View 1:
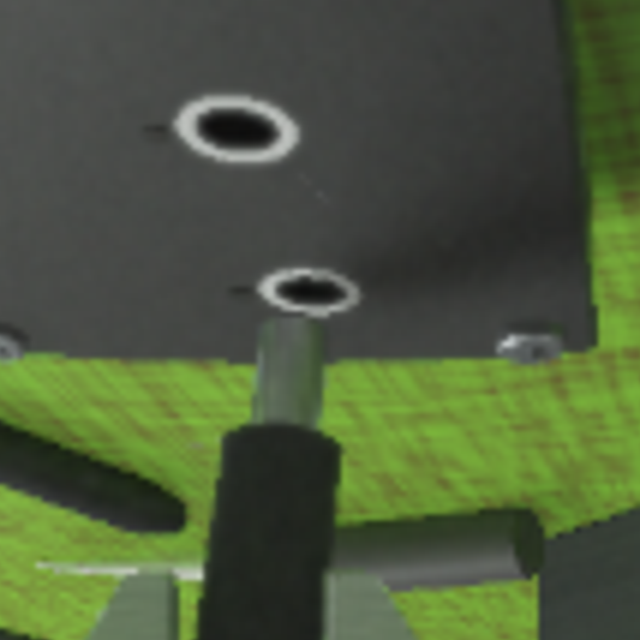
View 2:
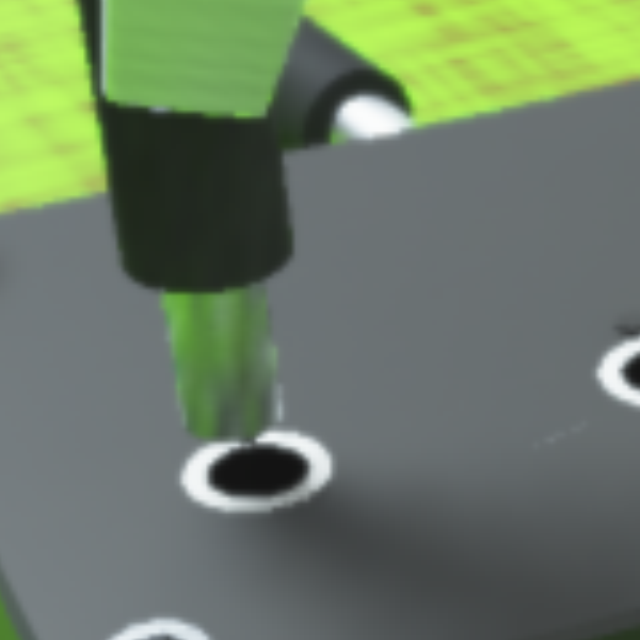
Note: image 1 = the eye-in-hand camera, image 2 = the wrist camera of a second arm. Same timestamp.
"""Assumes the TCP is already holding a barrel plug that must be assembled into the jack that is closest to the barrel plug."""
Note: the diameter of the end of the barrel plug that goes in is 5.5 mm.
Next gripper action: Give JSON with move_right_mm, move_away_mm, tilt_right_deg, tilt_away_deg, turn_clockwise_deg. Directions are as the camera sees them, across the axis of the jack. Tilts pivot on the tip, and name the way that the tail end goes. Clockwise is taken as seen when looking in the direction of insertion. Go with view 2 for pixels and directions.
{"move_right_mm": 0.9, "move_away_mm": -0.9, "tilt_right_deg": 0, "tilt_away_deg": 0, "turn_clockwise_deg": 0}
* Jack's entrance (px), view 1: (310, 291)
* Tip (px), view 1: (296, 321)
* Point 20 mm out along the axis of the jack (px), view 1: (286, 519)
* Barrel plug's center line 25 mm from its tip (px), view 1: (262, 611)
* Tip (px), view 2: (234, 428)
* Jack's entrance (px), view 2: (257, 471)
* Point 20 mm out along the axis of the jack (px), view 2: (209, 147)
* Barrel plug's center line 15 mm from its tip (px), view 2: (197, 185)
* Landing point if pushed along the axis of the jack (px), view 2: (240, 465)
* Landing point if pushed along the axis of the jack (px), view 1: (299, 295)
